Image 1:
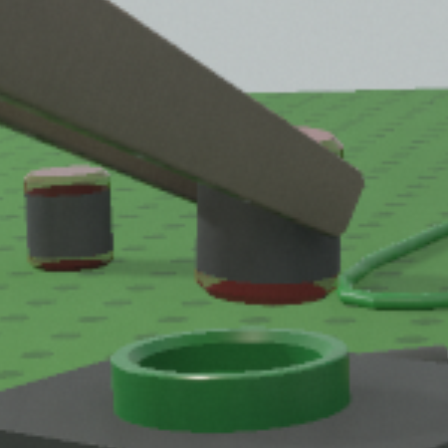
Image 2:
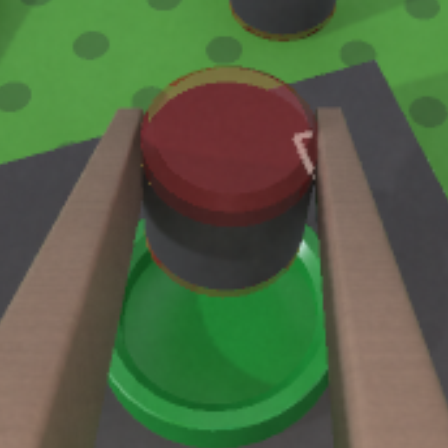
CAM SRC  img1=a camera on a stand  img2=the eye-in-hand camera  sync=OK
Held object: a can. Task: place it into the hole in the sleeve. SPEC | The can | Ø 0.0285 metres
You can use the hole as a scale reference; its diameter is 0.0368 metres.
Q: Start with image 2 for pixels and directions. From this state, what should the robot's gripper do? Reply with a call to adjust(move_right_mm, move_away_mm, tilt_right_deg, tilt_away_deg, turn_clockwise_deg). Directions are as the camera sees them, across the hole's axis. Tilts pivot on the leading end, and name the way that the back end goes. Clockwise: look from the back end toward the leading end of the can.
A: adjust(-2.0, -8.7, -4, -2, 0)
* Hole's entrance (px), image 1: [229, 351]
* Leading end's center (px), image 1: [267, 291]
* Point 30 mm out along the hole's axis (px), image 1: [222, 201]
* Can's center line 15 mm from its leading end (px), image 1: [268, 217]
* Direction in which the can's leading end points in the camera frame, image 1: [-0.01, 0.98, 0.17]
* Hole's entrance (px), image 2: [218, 302]
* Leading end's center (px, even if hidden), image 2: [223, 231]
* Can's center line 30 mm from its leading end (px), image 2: [231, 134]
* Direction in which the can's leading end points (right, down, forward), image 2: [-0.07, 0.62, 0.78]
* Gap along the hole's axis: 11.0 mm
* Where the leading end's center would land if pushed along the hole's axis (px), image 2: [225, 259]
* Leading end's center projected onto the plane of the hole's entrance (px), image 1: [269, 345]
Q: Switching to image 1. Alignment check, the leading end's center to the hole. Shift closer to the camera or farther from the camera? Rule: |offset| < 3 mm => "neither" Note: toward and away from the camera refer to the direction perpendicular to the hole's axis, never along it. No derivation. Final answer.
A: Closer
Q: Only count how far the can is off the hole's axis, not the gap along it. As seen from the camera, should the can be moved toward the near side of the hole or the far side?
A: near
